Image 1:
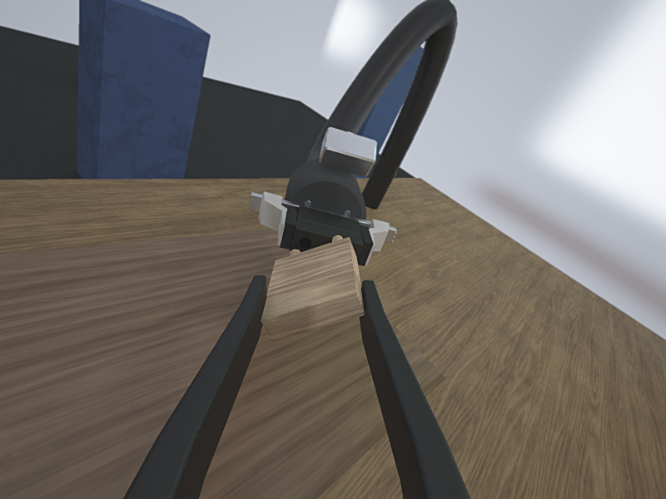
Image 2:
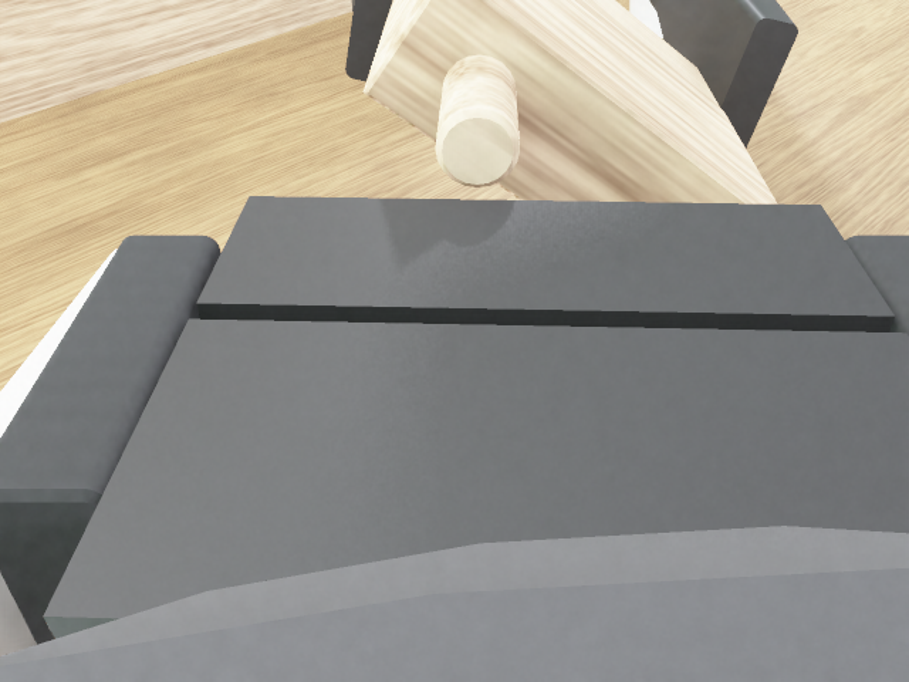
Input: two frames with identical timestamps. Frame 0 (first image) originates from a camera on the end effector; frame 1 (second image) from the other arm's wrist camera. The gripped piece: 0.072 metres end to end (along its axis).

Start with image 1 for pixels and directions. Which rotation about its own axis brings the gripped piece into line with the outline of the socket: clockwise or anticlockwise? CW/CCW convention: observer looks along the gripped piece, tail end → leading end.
Clockwise
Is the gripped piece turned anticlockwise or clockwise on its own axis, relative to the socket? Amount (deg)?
Anticlockwise, 35.7°
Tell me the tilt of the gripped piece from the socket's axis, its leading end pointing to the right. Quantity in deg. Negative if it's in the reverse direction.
0.0
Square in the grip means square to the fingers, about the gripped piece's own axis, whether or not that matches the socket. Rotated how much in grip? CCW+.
+23.7°
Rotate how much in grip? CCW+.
-23.7°
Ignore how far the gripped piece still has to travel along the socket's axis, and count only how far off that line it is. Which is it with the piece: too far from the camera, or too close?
Too close to the camera, 3.9 mm.
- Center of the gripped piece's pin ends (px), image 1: [316, 246]
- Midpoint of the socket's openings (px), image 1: [326, 248]
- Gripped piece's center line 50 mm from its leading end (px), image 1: [314, 290]
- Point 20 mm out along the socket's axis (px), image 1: [326, 263]
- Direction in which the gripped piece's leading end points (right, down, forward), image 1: [-0.03, -0.49, 0.87]
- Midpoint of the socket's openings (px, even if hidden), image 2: [527, 289]
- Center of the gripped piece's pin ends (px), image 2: [606, 241]
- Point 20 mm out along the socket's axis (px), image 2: [520, 189]
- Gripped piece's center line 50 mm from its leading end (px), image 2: [567, 63]
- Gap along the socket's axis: 5.3 mm
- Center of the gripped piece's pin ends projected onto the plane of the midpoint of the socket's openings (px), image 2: [612, 271]
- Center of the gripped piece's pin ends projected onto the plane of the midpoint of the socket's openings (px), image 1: [316, 243]
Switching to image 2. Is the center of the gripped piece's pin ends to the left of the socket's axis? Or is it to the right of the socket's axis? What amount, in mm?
Right, 7.9 mm
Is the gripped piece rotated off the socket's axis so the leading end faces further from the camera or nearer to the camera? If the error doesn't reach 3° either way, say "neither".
neither
